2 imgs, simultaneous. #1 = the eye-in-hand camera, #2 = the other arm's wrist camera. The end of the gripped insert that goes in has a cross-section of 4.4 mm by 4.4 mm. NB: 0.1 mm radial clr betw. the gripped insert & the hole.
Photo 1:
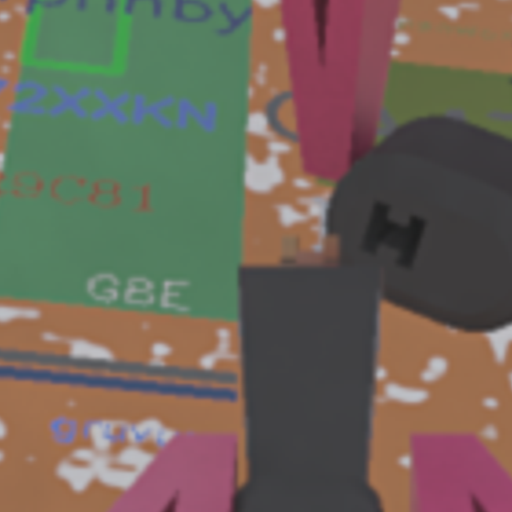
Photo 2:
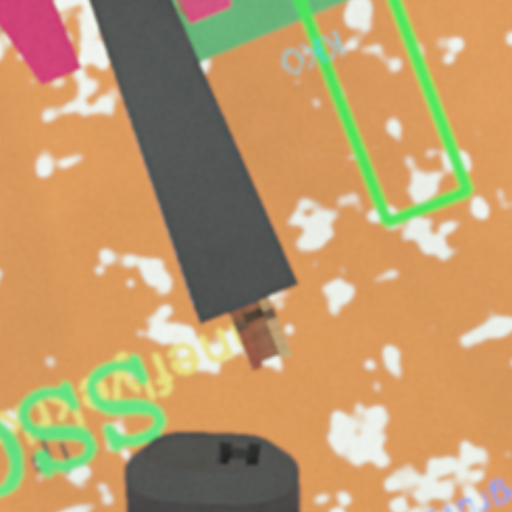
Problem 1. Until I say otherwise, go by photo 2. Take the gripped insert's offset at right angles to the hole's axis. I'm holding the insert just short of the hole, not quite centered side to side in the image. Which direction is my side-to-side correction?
Leftward.
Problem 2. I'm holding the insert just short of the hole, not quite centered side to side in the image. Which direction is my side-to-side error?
Rightward.
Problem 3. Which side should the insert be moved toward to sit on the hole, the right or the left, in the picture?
left
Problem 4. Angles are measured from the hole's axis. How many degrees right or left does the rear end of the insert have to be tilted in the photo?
18° right.
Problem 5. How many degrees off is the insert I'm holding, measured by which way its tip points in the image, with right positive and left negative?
18°
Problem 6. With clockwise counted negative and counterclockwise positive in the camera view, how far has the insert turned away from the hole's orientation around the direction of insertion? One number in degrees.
+17°
